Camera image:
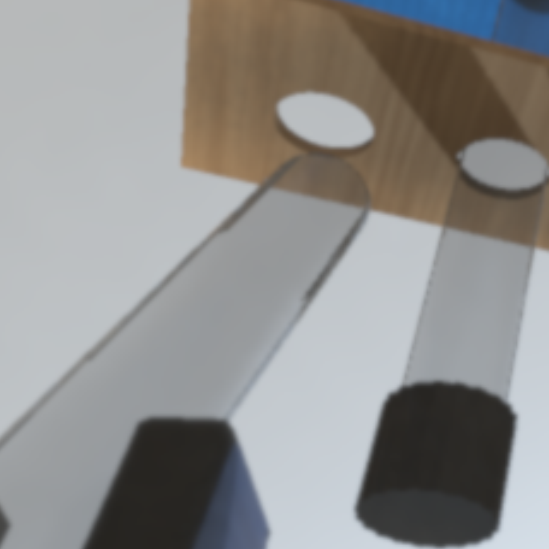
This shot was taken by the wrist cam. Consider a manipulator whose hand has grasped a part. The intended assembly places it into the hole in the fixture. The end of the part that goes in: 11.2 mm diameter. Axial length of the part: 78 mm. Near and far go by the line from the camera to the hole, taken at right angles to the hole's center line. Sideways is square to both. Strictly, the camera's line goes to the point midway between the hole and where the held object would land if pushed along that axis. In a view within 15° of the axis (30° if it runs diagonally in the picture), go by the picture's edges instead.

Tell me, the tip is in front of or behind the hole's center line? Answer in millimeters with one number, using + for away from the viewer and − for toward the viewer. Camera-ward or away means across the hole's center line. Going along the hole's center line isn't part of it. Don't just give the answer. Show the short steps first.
Tip at (320, 198), hole at (323, 126)
Gap along the axis ≈ 14.3 mm
Pushed straight in, it lands at (356, 102)
Its miss has a component of 33.3 px toward the viewer
Scale that way ≈ 5.25 px/mm
Offset = 33.3 / 5.25 = 6.3 mm
Answer: -6.3
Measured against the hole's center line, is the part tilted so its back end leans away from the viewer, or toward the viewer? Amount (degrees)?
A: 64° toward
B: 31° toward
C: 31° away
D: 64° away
B
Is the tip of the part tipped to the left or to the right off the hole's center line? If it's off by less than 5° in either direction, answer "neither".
right
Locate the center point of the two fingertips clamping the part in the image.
(73, 470)
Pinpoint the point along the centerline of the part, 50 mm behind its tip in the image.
(76, 486)
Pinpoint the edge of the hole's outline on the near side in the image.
(334, 97)
